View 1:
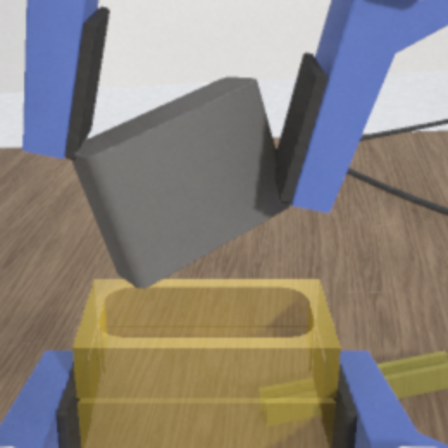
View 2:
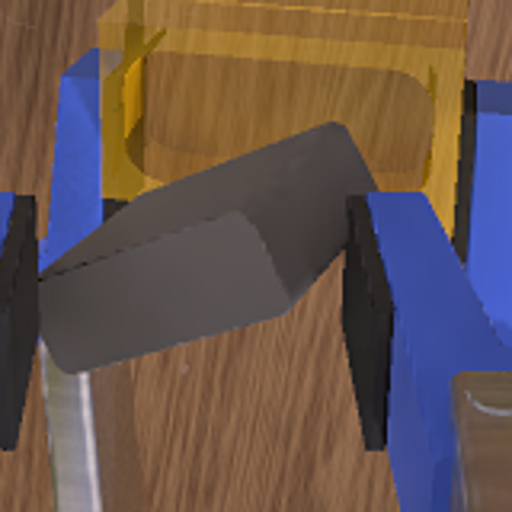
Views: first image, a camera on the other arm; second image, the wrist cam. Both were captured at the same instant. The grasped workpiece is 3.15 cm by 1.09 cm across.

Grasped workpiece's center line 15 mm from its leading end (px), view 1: (179,158)

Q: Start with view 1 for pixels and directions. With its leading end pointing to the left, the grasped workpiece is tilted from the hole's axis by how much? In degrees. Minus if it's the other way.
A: -17

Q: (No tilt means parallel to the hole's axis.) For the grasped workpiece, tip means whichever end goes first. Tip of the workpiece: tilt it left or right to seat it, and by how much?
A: Left by 17°
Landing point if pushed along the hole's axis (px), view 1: (206,317)
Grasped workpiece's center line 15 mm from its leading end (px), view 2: (186,262)
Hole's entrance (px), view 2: (274,127)

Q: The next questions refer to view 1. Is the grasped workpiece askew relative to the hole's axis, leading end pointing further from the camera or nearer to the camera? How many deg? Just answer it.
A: 1 deg further
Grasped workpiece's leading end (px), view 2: (251,202)
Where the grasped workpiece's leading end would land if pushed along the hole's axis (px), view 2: (273,145)
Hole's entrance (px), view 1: (206,310)
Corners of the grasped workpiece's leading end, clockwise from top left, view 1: (114,273), (260,193), (296,204), (141,292)

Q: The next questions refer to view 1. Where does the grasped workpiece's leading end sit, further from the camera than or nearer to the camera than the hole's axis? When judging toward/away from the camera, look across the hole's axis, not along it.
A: Nearer

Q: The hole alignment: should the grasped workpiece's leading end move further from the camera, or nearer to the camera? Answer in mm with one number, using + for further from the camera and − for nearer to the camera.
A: 2.3
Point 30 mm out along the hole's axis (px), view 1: (206,153)
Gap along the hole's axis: 15.6 mm
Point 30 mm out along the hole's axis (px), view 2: (229,246)
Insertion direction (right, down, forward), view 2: [0.21, -0.28, 0.93]

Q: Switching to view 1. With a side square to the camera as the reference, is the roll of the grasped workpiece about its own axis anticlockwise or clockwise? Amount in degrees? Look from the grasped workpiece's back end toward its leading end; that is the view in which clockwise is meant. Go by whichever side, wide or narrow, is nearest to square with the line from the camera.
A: 24 deg anticlockwise

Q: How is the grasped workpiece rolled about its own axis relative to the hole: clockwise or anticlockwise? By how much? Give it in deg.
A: 32 deg anticlockwise

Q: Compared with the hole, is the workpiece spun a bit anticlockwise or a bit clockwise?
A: anticlockwise
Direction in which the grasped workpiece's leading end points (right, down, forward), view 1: [0.29, 0.87, 0.40]

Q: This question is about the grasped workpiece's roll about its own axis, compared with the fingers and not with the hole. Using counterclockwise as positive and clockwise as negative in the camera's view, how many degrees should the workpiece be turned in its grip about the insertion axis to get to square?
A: -32°
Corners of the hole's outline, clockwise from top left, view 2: (123,47), (436,73), (428,209), (124,178)
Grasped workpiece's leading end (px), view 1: (206,238)
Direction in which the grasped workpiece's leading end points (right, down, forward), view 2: [0.49, -0.26, 0.83]

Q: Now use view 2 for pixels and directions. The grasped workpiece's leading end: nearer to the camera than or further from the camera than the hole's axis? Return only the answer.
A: Further

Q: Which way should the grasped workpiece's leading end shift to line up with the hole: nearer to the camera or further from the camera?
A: Nearer
